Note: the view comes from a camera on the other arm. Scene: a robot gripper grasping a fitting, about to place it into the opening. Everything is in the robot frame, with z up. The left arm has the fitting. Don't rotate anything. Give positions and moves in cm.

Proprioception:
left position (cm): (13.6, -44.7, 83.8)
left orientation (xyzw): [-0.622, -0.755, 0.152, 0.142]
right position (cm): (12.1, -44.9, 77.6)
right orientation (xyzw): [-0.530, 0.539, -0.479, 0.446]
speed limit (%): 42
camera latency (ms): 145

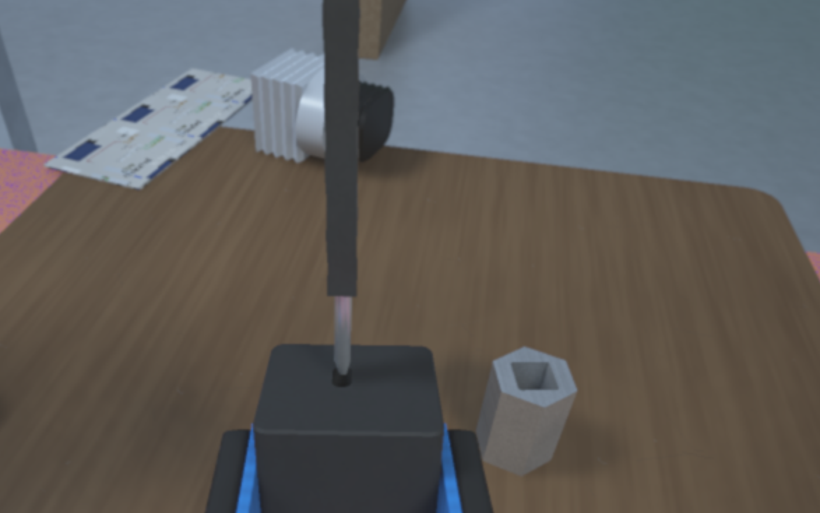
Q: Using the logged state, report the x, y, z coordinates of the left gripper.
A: (13.6, -44.7, 83.8)
